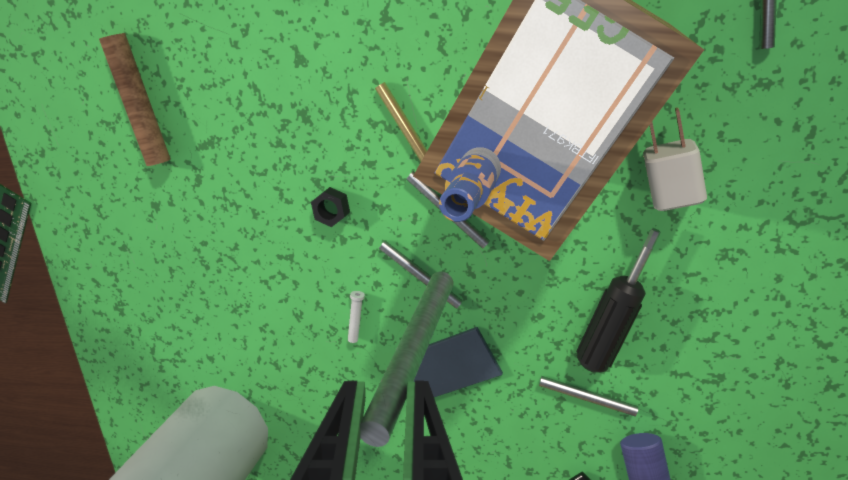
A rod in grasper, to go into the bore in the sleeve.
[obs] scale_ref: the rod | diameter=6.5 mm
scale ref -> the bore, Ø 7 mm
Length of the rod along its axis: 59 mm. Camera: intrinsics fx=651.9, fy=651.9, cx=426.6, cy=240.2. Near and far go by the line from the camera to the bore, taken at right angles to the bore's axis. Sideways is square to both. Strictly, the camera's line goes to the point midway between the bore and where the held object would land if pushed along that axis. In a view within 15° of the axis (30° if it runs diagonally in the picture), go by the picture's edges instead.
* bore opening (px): (456, 205)
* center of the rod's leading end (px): (441, 281)
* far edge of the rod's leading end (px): (436, 290)
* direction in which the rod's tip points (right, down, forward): [0.24, -0.45, 0.86]
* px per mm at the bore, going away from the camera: 3.1
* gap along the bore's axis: 24 mm
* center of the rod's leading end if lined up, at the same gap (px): (437, 234)
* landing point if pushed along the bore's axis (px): (459, 248)
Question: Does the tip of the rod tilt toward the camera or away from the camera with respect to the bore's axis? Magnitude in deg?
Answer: toward, 5°
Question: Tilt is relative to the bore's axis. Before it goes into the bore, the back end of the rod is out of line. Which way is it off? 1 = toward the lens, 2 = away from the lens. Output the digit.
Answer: 2
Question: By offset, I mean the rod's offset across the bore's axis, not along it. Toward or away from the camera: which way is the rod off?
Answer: Away from the camera
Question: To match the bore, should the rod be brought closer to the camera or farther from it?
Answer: Closer
